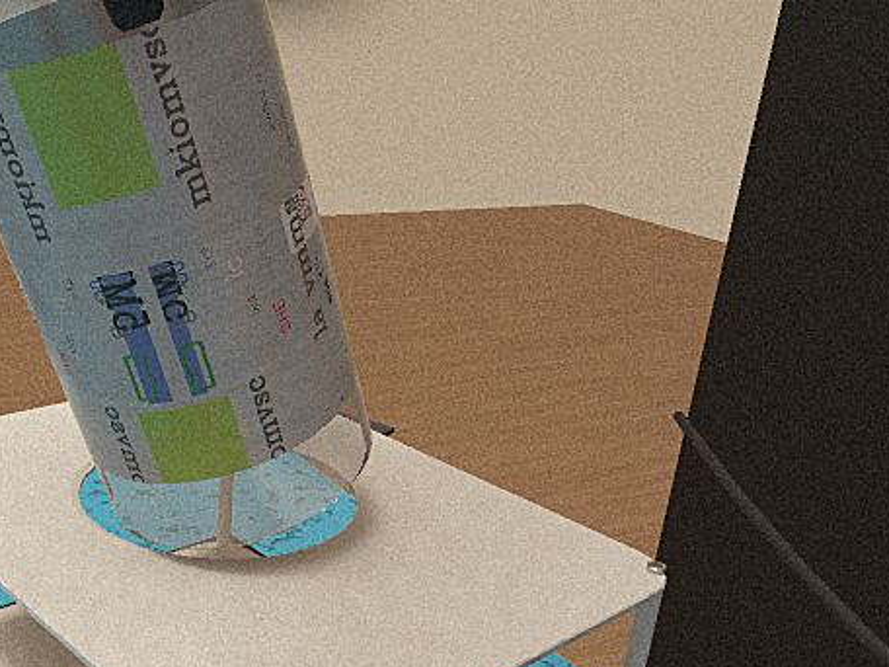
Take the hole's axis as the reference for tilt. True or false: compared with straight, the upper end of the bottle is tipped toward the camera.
True
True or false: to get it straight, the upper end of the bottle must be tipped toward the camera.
False
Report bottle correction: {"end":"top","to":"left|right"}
{"end":"top","to":"right"}
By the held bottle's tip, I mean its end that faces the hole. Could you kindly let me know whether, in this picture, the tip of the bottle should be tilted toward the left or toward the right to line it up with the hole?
The tip should be tilted toward the left.
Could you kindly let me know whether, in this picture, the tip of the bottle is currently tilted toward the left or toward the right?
The tip is tilted toward the right.
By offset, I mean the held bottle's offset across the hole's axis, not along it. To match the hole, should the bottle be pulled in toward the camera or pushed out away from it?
Pushed out
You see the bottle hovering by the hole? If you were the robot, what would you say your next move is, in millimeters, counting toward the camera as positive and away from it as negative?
-13.9 mm
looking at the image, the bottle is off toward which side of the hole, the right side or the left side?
the right side
